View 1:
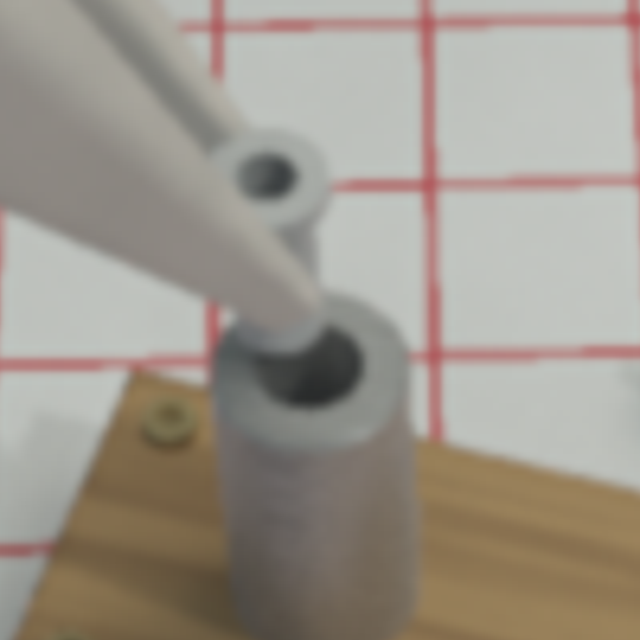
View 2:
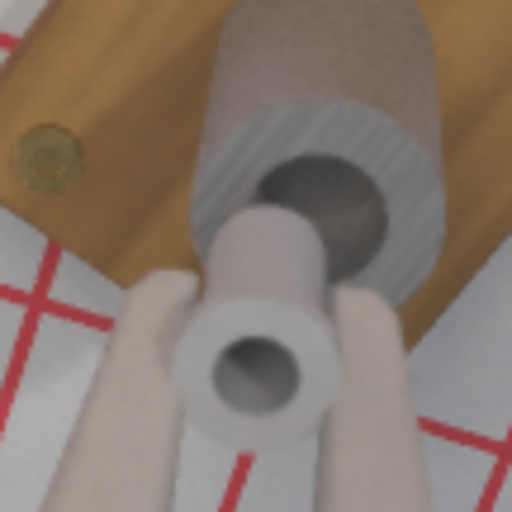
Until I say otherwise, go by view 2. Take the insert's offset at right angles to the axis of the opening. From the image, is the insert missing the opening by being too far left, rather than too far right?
Yes
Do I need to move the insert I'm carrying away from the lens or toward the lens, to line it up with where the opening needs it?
I need to move it toward the lens.
